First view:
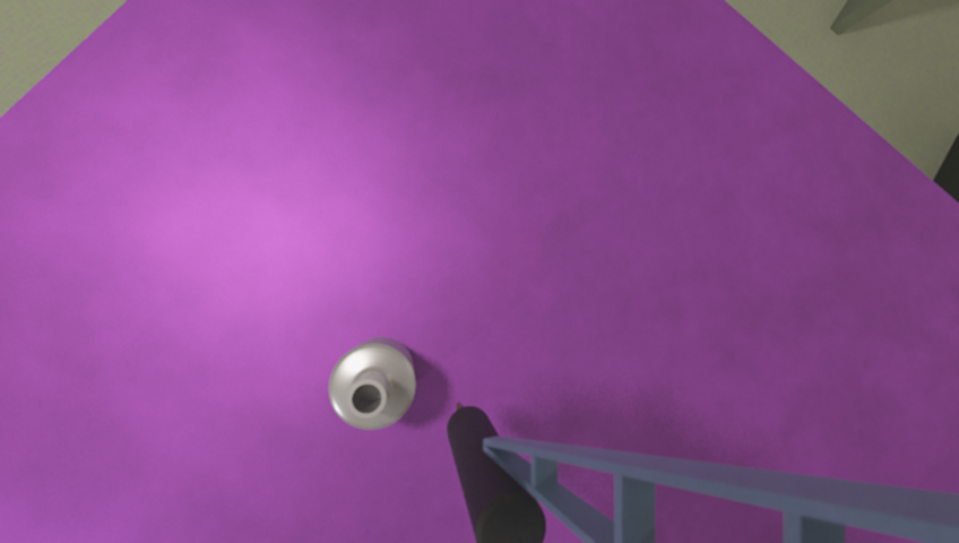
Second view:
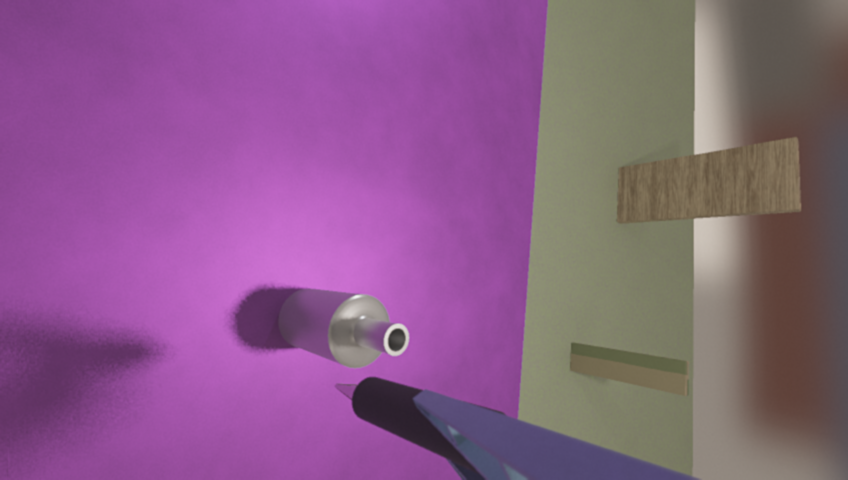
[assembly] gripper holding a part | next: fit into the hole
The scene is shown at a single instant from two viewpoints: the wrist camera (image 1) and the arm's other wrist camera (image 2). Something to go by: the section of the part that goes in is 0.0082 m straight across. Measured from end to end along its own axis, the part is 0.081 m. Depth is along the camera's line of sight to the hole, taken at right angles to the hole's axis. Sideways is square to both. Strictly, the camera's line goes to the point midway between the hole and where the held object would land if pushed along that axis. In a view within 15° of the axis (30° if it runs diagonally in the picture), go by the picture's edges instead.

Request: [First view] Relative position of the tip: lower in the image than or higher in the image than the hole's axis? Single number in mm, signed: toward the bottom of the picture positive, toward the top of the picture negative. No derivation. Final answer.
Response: +3
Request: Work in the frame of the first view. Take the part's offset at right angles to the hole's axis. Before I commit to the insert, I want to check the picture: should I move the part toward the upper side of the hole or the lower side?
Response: Move it toward the upper side in the picture.
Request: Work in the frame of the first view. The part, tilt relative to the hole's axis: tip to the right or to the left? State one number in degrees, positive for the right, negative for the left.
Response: -0.5
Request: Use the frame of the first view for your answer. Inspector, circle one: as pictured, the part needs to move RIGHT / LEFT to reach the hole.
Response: Left
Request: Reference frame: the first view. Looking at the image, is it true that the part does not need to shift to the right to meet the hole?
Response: Yes
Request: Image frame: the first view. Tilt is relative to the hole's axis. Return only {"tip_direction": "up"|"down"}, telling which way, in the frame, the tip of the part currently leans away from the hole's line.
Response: {"tip_direction": "up"}
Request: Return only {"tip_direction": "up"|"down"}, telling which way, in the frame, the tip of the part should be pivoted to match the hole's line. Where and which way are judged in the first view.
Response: {"tip_direction": "down"}
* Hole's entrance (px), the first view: (366, 398)
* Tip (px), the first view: (458, 404)
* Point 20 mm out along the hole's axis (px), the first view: (361, 410)
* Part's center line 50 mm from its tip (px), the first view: (482, 461)
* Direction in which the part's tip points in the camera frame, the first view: [-0.17, 0.00, 0.99]
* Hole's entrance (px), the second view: (396, 339)
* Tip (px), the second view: (336, 385)
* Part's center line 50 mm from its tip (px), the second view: (414, 414)
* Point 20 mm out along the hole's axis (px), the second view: (427, 347)
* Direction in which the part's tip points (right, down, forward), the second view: [-0.63, 0.13, 0.77]
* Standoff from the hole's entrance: 2 mm
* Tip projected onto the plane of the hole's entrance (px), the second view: (334, 384)
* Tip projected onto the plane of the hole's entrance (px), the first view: (458, 403)
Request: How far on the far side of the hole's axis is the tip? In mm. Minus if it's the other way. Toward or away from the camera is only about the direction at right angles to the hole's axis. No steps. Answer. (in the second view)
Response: -23
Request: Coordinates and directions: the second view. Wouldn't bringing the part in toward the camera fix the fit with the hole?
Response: No
